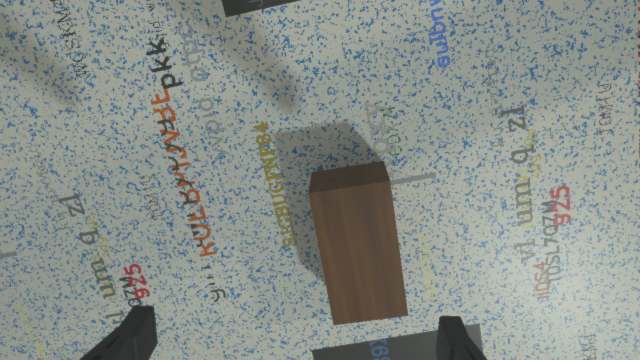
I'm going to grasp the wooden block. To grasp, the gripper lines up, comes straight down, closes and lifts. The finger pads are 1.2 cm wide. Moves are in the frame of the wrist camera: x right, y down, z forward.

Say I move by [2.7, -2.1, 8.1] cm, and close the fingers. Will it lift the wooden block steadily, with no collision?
Yes.

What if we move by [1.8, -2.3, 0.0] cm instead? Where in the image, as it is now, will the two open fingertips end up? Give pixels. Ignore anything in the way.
[211, 254] and [492, 263]

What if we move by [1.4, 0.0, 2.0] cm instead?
[211, 309] and [461, 317]
